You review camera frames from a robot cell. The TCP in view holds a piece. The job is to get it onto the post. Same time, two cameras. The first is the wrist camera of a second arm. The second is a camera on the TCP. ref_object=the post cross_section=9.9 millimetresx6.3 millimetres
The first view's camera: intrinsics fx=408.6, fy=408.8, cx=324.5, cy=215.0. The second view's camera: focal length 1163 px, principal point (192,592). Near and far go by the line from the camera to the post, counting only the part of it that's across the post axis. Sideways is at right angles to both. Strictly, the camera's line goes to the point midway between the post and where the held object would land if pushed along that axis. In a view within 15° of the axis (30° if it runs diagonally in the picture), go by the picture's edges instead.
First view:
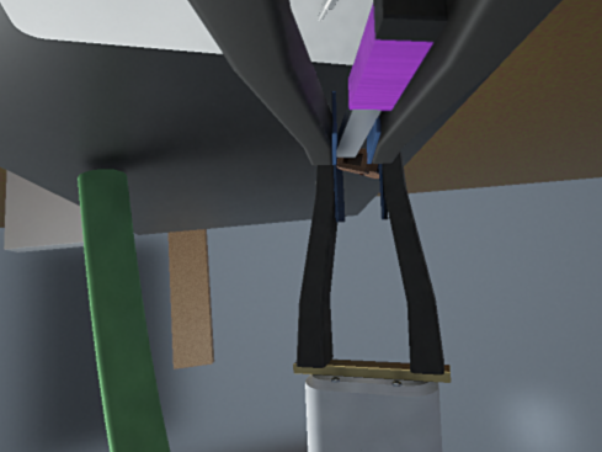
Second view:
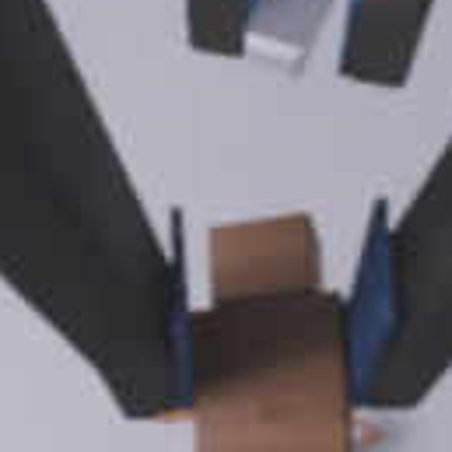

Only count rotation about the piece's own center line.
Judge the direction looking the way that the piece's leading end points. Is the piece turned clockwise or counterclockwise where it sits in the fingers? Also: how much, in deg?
14° counterclockwise
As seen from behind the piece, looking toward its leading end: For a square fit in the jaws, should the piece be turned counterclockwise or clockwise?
Clockwise
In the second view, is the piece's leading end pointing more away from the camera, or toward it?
Away
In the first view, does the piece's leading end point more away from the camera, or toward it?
Toward
